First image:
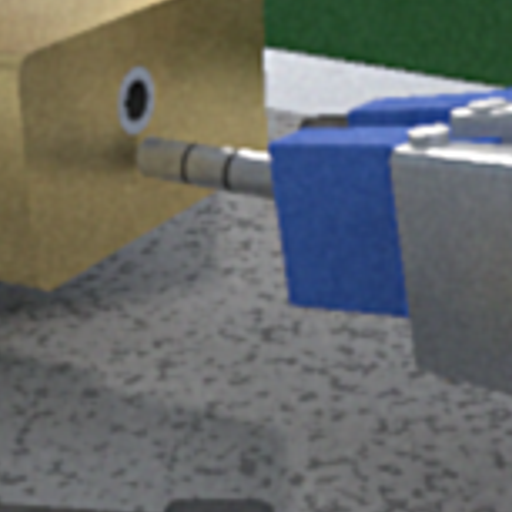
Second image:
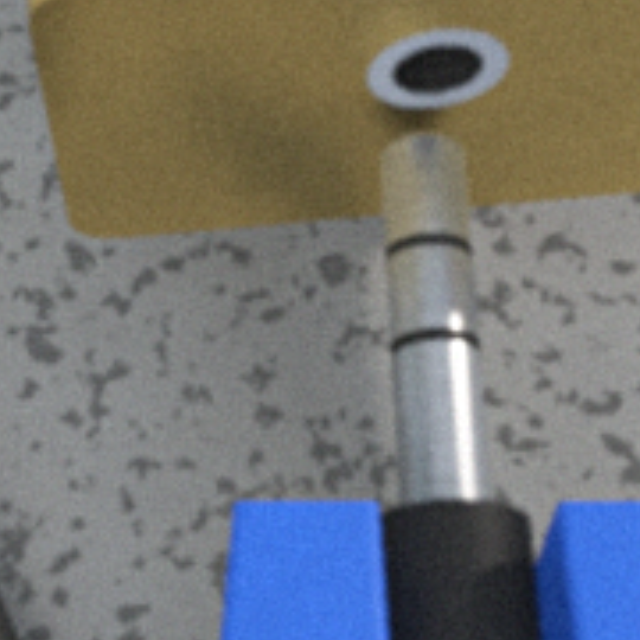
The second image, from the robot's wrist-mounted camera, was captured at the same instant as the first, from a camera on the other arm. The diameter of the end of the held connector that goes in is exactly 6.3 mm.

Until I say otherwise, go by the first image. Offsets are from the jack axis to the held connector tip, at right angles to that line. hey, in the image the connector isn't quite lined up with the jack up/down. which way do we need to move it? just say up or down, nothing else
up

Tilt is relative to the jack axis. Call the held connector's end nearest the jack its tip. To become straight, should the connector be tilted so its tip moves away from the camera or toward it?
It should be tilted so its tip moves toward the camera.

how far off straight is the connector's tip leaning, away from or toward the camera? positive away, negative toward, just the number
+4°

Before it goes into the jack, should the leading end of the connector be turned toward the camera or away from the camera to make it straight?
toward

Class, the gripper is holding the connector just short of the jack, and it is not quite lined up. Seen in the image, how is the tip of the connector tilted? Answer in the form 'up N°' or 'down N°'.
up 2°

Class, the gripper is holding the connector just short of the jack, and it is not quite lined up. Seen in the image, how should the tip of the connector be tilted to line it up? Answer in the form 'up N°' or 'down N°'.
down 2°

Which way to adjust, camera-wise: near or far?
Near.

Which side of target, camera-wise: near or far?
Far.

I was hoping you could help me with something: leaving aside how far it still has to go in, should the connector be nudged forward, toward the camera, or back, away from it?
forward
